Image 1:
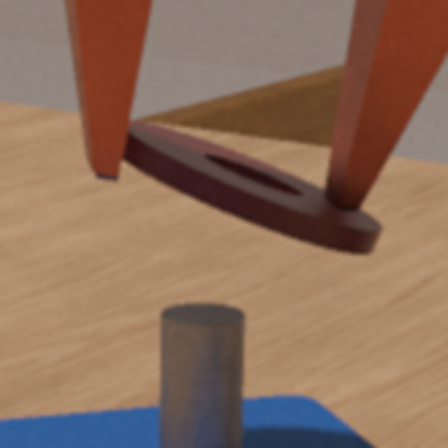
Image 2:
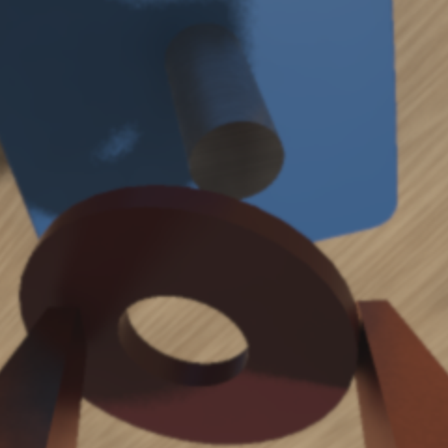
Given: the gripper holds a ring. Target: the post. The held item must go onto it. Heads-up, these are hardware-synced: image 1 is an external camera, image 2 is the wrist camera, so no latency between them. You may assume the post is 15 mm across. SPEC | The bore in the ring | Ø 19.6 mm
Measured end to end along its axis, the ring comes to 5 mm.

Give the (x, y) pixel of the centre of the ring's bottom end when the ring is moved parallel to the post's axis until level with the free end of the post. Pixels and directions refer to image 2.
[176, 247]

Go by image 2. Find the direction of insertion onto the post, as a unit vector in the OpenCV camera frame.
[-0.15, -0.63, 0.76]

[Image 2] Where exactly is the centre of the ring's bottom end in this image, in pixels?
[189, 320]

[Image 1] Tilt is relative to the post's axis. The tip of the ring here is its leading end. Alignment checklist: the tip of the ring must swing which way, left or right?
right

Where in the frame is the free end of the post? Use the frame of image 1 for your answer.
[203, 313]

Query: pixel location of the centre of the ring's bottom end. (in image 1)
[243, 200]

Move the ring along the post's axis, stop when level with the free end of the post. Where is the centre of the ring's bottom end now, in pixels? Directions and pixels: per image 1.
[241, 288]

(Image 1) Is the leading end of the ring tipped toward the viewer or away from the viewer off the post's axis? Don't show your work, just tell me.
toward

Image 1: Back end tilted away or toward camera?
away

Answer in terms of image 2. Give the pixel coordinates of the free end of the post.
[237, 162]

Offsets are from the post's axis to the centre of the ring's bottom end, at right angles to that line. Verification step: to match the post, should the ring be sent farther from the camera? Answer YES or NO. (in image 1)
NO

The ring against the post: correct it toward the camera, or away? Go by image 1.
toward the camera

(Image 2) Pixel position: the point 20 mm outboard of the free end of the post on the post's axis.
[263, 246]
